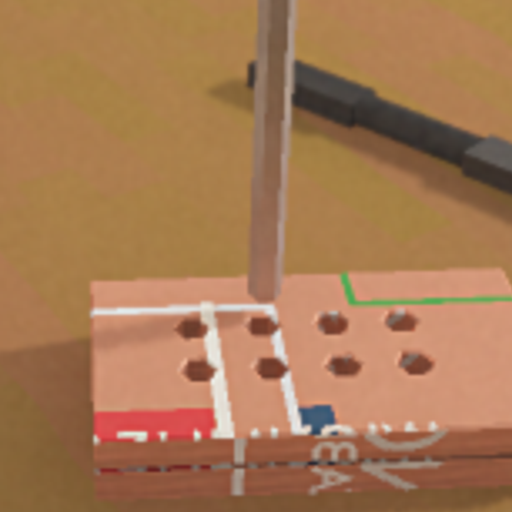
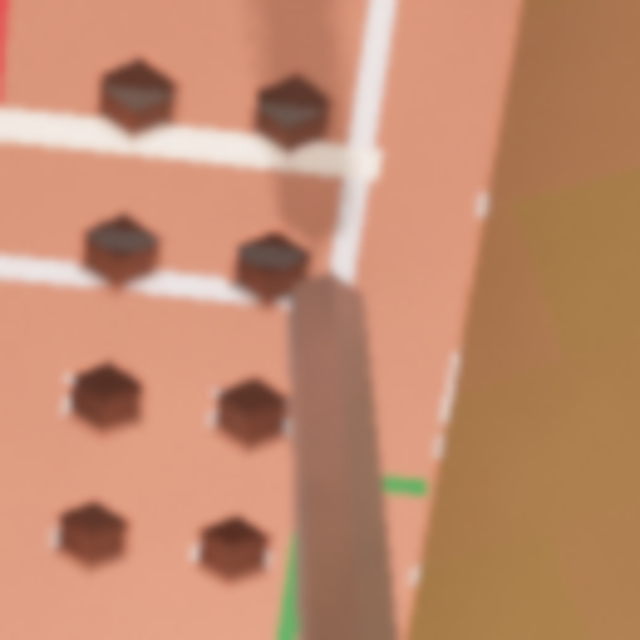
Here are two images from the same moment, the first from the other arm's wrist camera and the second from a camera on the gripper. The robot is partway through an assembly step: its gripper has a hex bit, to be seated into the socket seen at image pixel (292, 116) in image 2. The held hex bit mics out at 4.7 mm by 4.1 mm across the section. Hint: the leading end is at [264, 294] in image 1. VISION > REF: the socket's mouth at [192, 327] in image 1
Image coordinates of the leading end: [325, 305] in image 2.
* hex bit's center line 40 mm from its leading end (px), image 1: [275, 35]
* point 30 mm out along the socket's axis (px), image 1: [196, 140]
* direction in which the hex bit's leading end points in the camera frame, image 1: [0.02, 0.85, 0.53]
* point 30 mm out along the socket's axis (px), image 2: [302, 343]
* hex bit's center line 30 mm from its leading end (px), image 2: [343, 569]
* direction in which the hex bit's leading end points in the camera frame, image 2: [0.01, -0.57, 0.82]
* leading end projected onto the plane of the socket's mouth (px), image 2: [324, 285]
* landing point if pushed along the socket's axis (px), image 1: [263, 310]
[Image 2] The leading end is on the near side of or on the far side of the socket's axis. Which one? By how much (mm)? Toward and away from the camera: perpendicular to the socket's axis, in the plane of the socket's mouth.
far side, 11 mm
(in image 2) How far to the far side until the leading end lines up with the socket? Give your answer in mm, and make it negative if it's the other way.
-11
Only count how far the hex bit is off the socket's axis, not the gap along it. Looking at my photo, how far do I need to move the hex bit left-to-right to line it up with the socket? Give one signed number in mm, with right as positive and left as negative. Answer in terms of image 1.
-10 mm
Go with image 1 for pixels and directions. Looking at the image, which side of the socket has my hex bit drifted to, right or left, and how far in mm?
Right, 10 mm
